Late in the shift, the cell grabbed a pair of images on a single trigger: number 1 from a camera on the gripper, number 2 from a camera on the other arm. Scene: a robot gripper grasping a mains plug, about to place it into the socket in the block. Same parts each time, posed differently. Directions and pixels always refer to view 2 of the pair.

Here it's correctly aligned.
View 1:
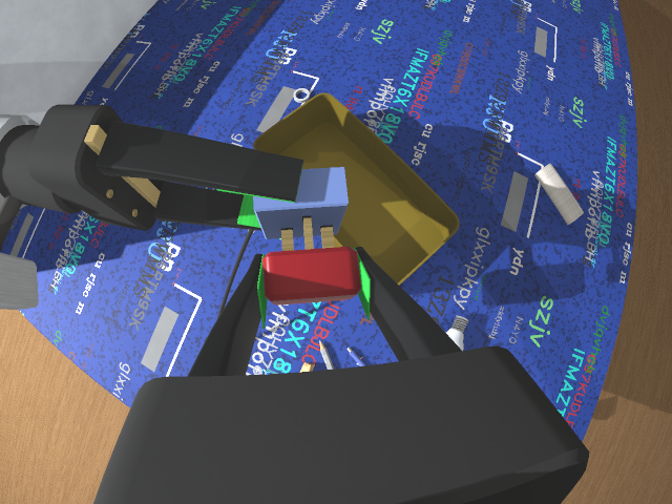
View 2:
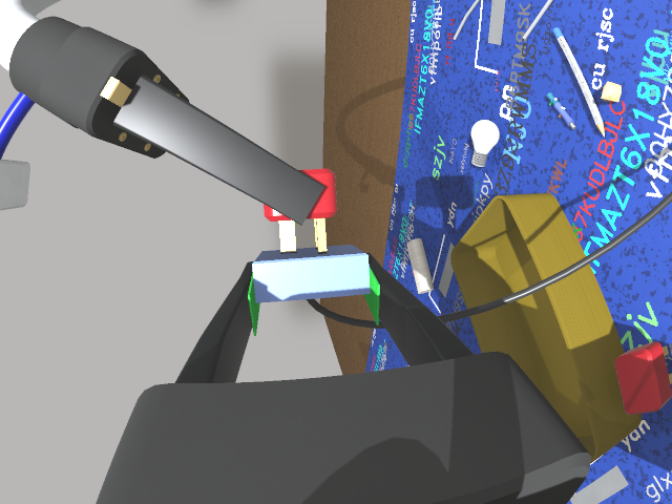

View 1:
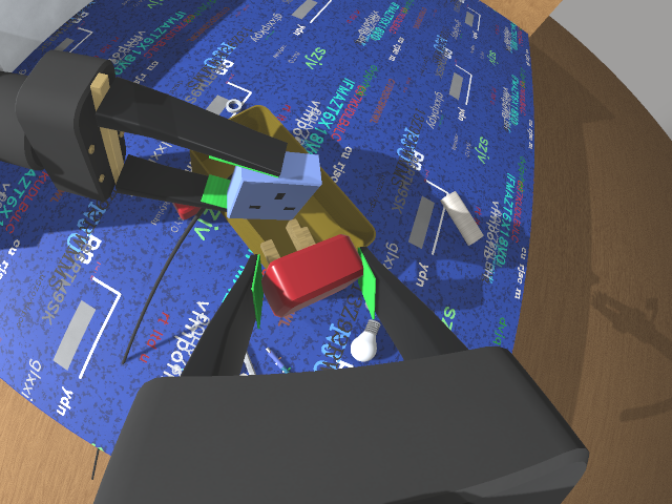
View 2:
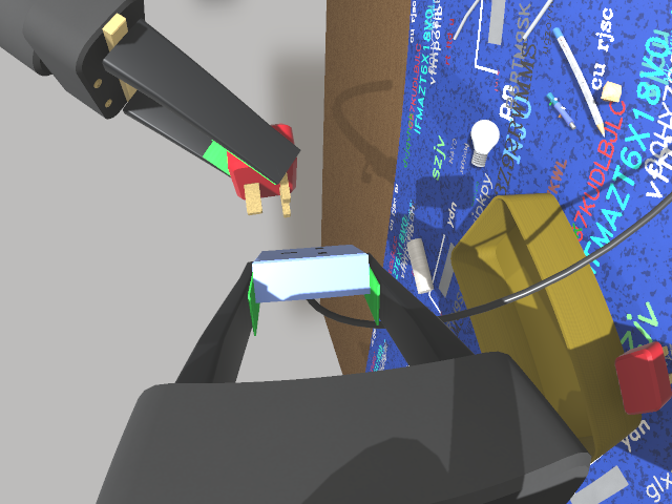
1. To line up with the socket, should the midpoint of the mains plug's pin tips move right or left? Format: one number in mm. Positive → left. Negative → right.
-16.3
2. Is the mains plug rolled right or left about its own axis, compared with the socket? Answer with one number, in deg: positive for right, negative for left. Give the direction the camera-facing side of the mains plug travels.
3
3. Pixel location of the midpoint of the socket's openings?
(303, 251)

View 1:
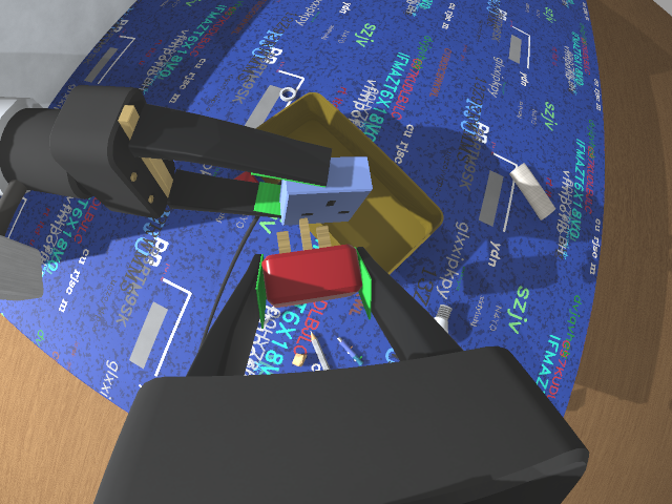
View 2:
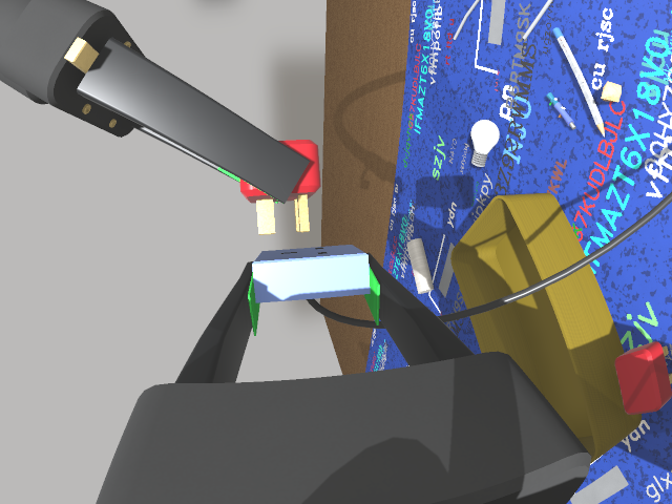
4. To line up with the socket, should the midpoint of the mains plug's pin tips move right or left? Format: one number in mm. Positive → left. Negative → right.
-9.6
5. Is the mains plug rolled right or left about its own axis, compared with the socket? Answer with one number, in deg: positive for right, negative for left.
4
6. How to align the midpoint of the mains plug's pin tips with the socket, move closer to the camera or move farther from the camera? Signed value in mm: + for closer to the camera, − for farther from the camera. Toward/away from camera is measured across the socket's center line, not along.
-16.8
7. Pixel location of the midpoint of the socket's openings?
(303, 251)

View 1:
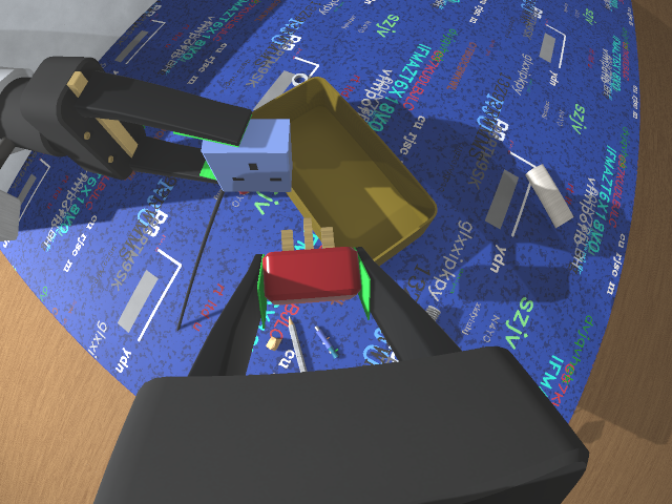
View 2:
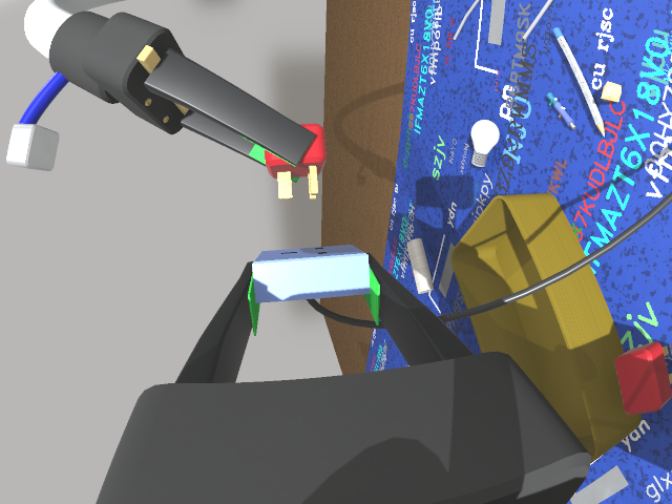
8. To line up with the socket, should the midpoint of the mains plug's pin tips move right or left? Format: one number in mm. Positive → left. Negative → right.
-0.7
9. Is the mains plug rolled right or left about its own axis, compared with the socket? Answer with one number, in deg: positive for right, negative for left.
0
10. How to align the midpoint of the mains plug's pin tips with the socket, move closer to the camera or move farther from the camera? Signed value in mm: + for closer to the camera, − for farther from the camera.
29.7
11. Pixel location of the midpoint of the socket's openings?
(303, 251)
